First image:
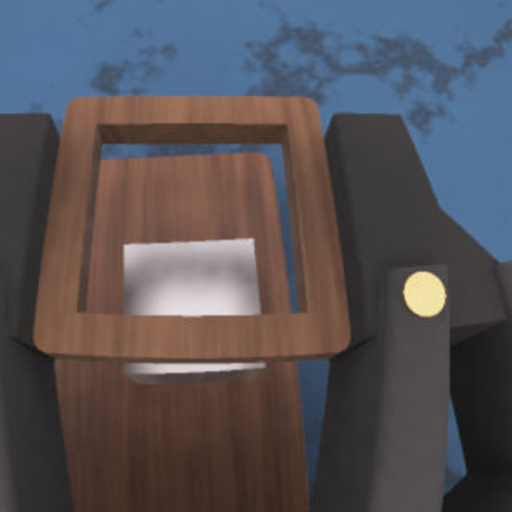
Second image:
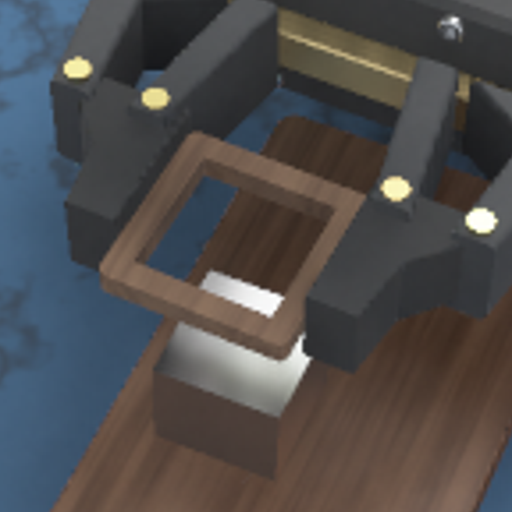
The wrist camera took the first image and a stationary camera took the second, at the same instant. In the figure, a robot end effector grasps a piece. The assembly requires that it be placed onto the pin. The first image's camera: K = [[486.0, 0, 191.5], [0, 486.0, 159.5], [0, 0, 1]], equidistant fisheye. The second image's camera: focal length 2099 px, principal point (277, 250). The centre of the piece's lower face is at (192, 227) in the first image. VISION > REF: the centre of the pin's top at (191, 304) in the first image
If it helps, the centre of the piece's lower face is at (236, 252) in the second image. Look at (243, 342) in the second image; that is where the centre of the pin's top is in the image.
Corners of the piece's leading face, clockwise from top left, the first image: (74, 118), (309, 118), (339, 358), (44, 358)
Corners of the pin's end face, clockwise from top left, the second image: (209, 270), (333, 315), (279, 418), (152, 369)
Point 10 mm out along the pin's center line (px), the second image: (244, 309)
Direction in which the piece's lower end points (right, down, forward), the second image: [-0.01, 0.61, 0.79]
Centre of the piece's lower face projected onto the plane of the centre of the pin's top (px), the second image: (234, 351)
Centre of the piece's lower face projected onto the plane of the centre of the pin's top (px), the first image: (194, 290)

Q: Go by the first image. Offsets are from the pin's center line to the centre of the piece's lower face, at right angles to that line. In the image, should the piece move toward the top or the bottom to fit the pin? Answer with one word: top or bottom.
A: bottom

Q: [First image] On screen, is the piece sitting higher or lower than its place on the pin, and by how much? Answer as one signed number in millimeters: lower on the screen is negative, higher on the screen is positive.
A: +2.6 mm

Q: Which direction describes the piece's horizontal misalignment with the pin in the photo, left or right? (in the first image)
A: Right

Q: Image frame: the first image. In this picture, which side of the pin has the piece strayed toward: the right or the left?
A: It has strayed toward the right.

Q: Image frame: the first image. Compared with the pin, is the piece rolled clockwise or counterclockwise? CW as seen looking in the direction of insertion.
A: Clockwise

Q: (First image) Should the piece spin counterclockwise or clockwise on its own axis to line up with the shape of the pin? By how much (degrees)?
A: Counterclockwise, 3°

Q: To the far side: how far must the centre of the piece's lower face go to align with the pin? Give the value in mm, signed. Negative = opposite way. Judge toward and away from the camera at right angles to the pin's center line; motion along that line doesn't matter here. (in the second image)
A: 2.1

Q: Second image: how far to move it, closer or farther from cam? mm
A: farther, 2.1 mm
